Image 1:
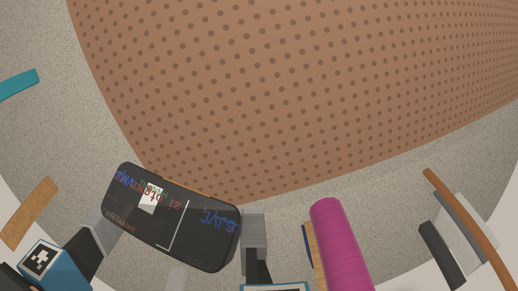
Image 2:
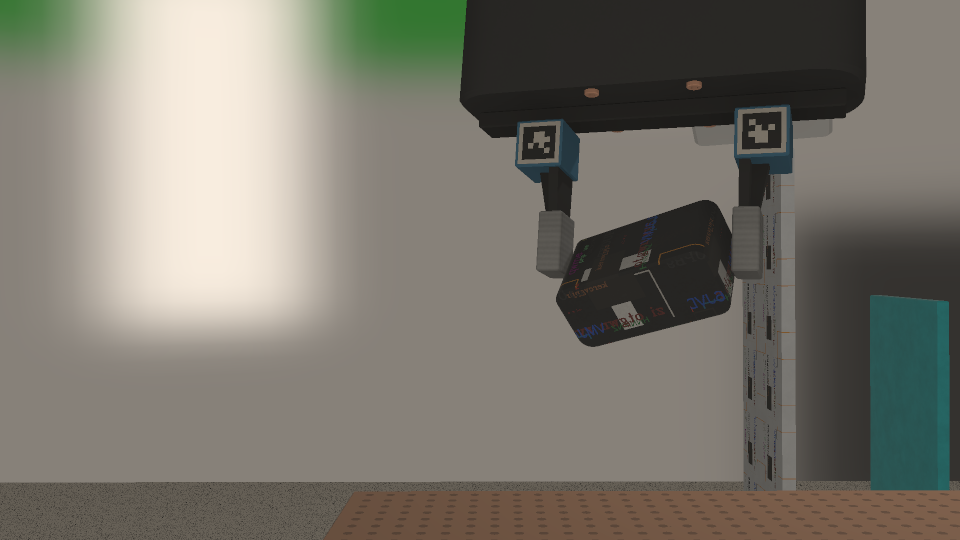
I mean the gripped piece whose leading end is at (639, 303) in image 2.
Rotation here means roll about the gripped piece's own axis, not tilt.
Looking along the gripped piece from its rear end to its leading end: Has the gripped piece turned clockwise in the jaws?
Yes
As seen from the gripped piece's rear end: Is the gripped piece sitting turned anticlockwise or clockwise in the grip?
Clockwise
